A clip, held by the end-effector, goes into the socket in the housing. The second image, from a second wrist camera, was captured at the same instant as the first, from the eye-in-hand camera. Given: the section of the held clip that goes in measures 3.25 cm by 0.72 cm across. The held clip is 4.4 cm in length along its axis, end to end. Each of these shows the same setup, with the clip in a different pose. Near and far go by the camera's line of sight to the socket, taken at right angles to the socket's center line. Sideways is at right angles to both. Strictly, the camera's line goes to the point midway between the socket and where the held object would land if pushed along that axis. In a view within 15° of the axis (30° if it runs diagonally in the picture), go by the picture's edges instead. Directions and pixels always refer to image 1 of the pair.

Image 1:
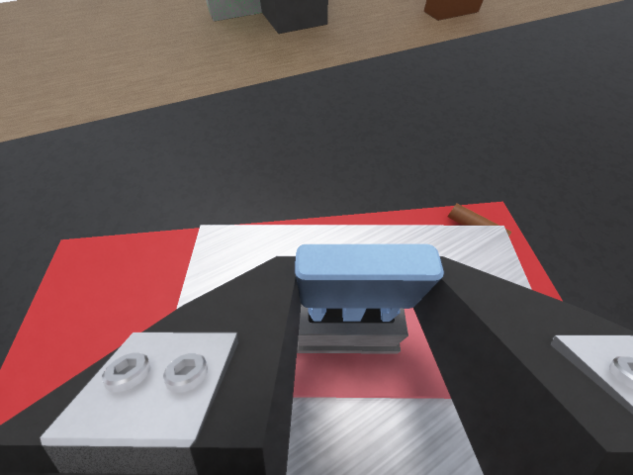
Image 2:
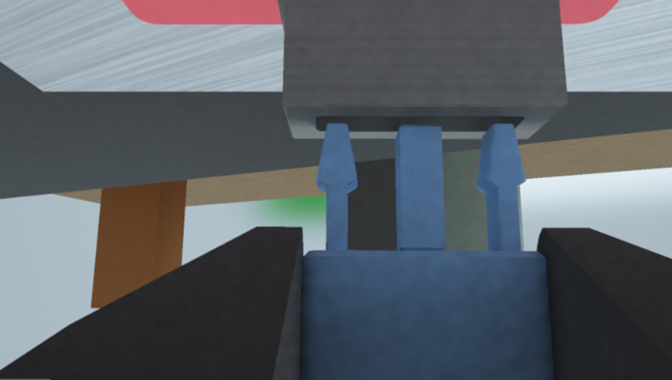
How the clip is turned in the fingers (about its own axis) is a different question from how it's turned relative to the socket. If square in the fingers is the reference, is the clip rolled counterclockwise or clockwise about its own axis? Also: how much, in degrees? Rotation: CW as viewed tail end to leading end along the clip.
0°

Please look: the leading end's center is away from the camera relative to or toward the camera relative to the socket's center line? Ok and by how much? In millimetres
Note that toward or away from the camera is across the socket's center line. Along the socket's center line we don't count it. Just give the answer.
0 mm

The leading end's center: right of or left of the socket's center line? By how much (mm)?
0 mm

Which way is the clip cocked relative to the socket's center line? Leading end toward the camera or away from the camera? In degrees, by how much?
0°
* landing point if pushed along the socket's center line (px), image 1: [350, 312]

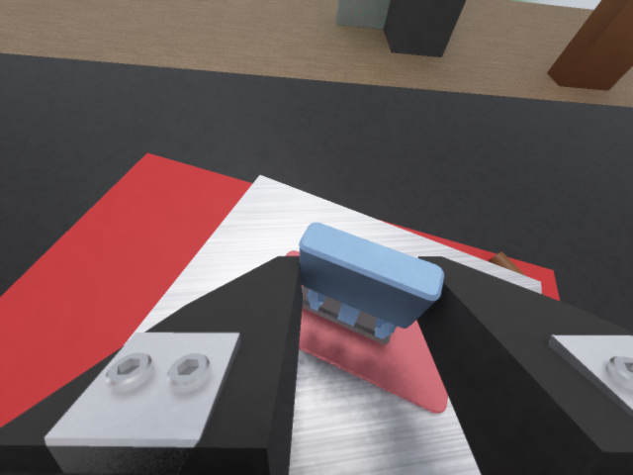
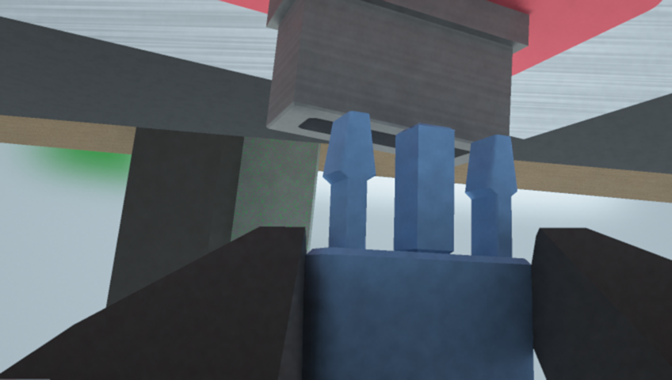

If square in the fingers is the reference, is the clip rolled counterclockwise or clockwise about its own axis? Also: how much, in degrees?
23° clockwise

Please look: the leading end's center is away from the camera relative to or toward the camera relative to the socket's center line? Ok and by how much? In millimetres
14 mm toward
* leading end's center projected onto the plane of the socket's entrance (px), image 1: [347, 315]
